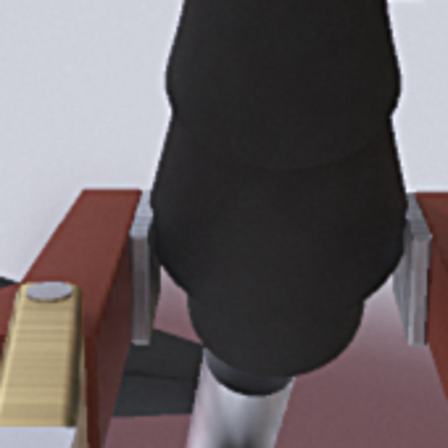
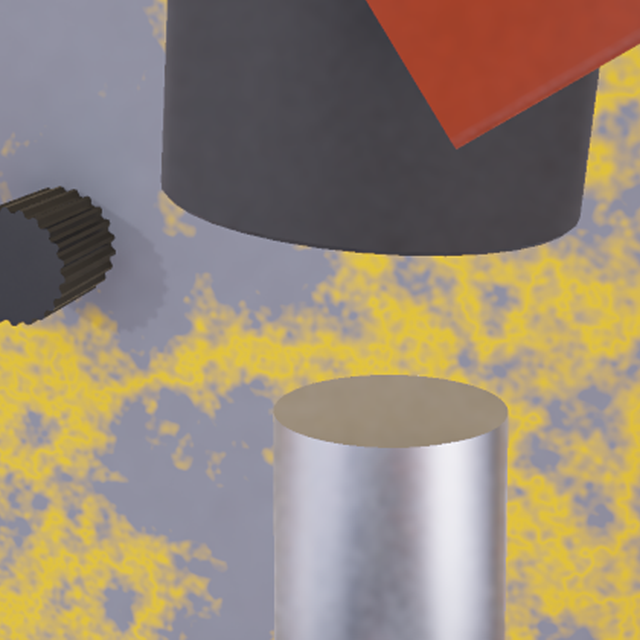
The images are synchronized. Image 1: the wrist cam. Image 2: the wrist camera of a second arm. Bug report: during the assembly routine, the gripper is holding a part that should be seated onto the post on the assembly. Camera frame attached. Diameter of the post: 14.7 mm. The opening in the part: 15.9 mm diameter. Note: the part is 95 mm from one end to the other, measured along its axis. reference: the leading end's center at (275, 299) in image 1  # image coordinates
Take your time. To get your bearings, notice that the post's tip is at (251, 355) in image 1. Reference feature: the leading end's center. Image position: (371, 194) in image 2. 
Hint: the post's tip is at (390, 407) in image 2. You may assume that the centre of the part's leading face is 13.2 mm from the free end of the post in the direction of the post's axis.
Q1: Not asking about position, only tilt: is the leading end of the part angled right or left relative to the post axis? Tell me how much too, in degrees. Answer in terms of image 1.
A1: Right, 6.7°

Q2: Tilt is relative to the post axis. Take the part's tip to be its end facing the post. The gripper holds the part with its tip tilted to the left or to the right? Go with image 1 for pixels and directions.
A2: The tip is tilted to the right.

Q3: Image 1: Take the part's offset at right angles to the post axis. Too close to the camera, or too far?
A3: Too far.

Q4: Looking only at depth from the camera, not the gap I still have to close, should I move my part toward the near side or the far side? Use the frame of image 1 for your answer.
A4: Toward the near side.

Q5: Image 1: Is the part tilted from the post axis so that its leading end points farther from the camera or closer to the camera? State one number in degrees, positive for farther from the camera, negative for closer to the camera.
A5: 6.3

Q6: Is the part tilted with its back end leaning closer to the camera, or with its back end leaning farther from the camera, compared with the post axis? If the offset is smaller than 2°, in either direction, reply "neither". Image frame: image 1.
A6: Closer

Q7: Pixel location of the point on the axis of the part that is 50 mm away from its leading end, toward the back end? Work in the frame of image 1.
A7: (283, 70)

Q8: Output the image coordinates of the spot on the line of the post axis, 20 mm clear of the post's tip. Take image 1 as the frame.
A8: (271, 278)

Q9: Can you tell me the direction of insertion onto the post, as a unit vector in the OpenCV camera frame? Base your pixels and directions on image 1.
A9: [-0.12, 0.67, 0.73]

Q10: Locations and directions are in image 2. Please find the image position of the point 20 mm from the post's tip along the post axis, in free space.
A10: (391, 87)

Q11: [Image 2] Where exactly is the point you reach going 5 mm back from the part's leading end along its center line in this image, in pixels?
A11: (377, 117)

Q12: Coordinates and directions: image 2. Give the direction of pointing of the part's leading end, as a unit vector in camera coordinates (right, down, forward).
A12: [-0.08, 0.97, 0.22]

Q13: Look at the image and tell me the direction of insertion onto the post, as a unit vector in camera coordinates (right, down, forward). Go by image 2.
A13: [0.00, 1.00, 0.09]

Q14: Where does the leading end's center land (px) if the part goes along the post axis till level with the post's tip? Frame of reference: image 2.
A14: (370, 398)

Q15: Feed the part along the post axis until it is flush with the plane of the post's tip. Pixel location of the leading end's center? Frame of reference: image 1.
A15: (262, 349)
